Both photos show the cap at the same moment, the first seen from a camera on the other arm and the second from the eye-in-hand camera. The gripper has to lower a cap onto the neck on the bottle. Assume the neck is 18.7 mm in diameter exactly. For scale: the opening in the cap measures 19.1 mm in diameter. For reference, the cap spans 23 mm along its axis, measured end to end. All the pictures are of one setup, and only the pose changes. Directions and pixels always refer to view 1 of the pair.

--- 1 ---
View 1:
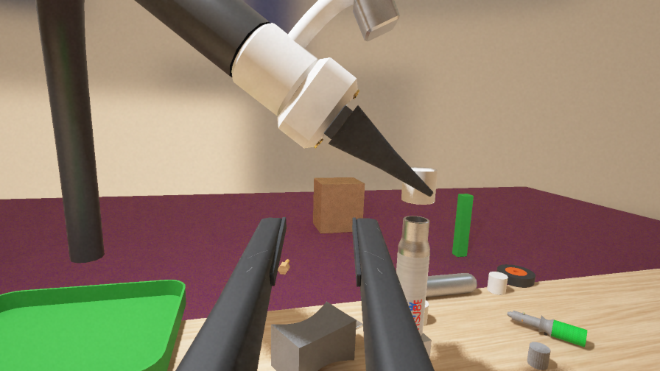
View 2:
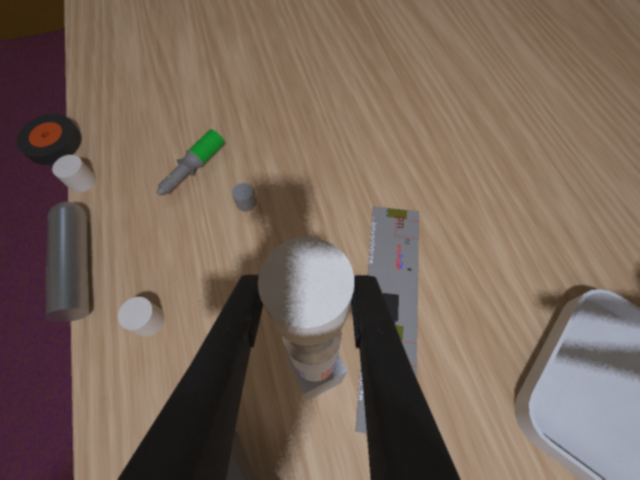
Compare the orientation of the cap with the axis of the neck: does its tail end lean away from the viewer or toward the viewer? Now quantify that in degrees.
0°
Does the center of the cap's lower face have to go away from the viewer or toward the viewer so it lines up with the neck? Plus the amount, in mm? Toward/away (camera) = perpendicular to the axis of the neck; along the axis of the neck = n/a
0 mm
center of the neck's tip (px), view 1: [416, 219]
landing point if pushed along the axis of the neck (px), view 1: [416, 219]
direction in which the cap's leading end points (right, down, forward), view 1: [-0.03, 0.98, 0.19]

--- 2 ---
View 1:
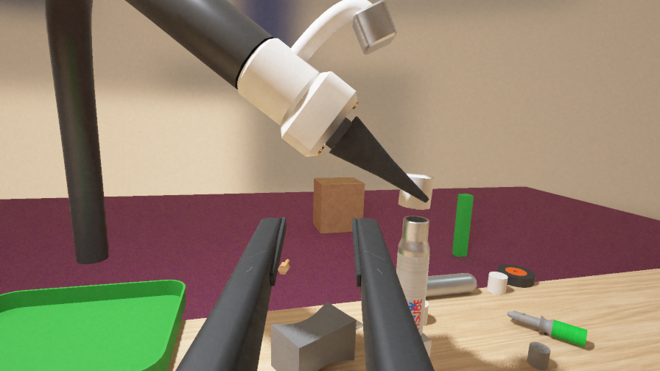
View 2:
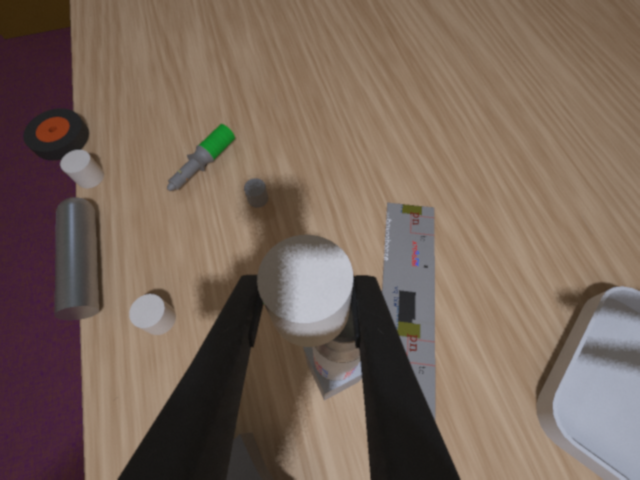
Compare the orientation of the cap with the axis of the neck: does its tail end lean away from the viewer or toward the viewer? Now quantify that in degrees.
away, 2°
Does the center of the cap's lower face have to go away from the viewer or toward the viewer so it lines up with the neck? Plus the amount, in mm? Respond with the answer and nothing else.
toward, 11 mm
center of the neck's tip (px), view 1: [416, 219]
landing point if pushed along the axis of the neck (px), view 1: [413, 215]
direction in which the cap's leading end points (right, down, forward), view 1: [-0.09, 0.98, 0.17]

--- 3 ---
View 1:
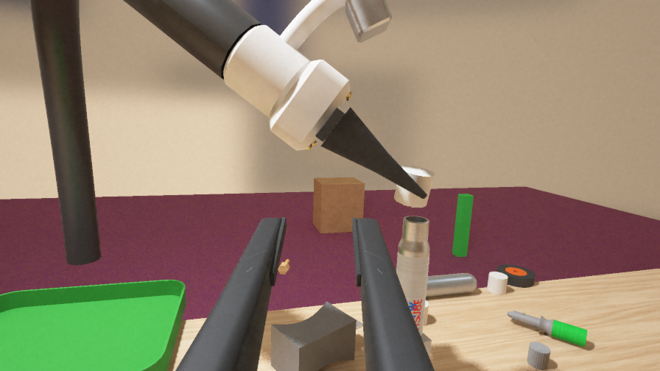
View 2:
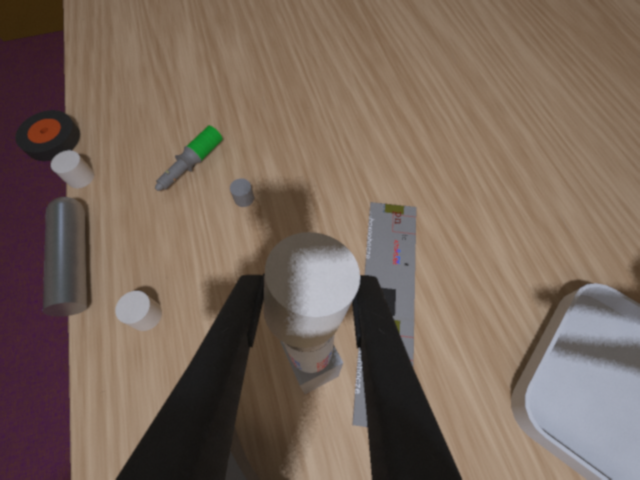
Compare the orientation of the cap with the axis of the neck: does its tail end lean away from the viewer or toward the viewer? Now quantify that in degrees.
toward, 7°
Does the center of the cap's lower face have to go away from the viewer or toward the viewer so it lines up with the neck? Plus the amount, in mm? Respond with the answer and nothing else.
away, 2 mm
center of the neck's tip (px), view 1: [416, 219]
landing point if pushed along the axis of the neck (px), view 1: [408, 219]
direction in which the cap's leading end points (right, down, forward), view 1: [-0.15, 0.93, 0.33]

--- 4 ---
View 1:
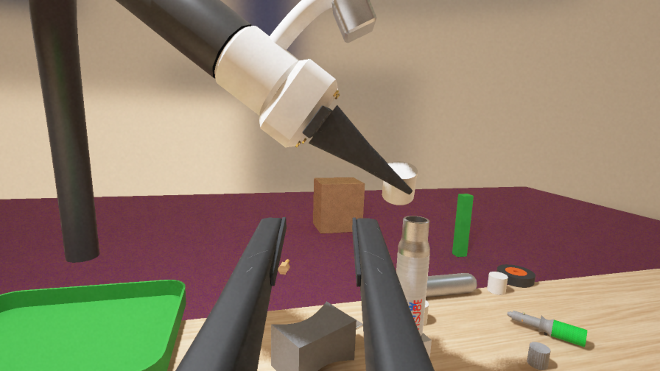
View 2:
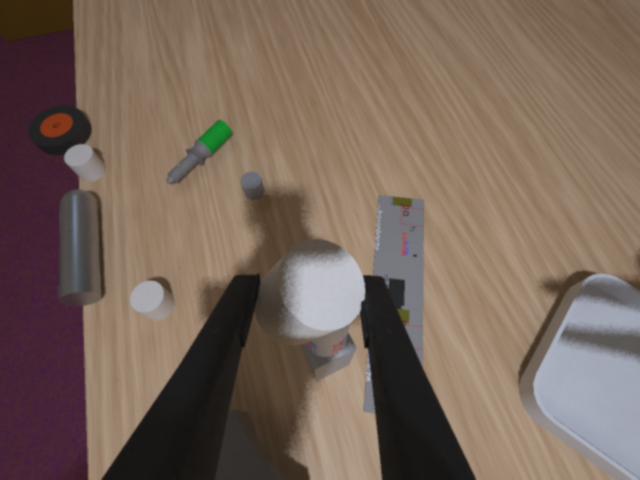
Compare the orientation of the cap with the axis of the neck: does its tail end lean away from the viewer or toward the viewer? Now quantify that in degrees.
toward, 24°
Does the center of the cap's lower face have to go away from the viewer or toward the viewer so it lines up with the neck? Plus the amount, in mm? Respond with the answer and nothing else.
toward, 8 mm
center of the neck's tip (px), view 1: [416, 219]
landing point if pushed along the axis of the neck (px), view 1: [396, 214]
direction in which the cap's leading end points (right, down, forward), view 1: [0.01, 0.82, 0.57]

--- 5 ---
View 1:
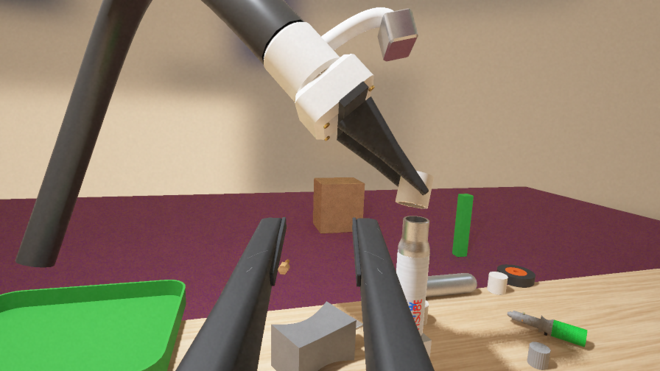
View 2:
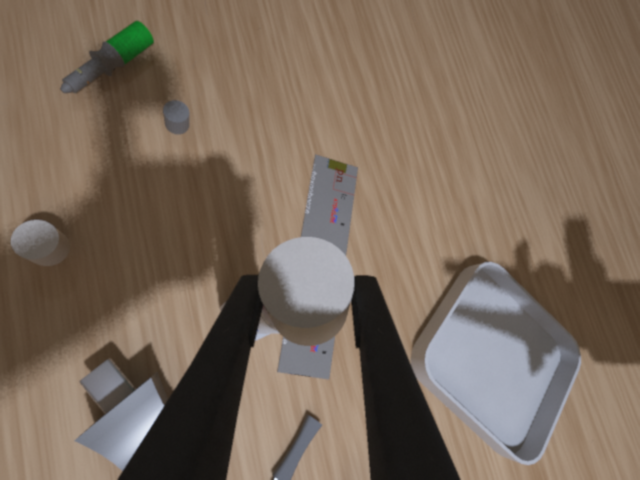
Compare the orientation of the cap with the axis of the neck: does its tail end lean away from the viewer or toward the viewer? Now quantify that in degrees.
away, 21°
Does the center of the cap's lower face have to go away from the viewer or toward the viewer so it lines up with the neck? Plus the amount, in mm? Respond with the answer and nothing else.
toward, 1 mm
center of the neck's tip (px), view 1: [416, 219]
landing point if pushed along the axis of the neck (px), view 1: [410, 218]
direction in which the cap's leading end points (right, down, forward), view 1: [-0.23, 0.96, -0.13]

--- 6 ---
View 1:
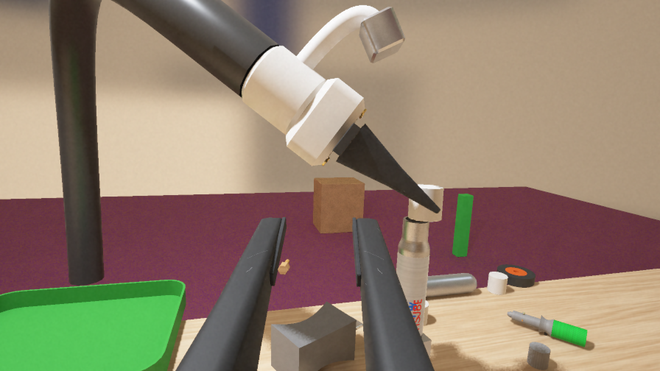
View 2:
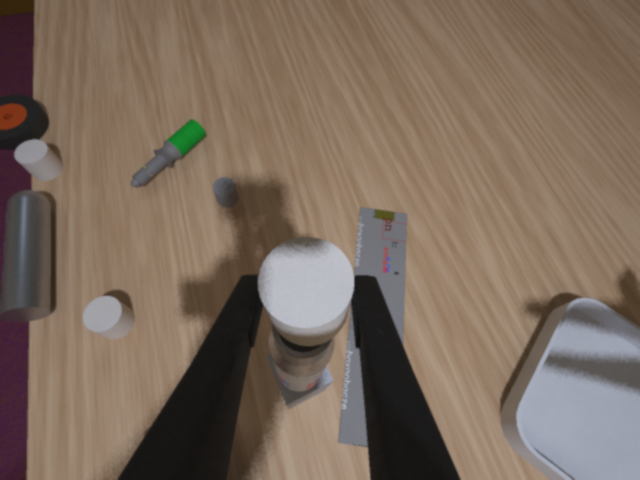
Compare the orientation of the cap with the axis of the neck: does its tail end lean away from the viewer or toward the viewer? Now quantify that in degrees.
away, 4°
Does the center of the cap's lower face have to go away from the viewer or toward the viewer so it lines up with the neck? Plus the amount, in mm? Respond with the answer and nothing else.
0 mm
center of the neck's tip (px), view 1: [416, 219]
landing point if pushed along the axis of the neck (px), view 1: [424, 220]
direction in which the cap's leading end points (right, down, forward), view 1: [-0.03, 0.99, 0.13]
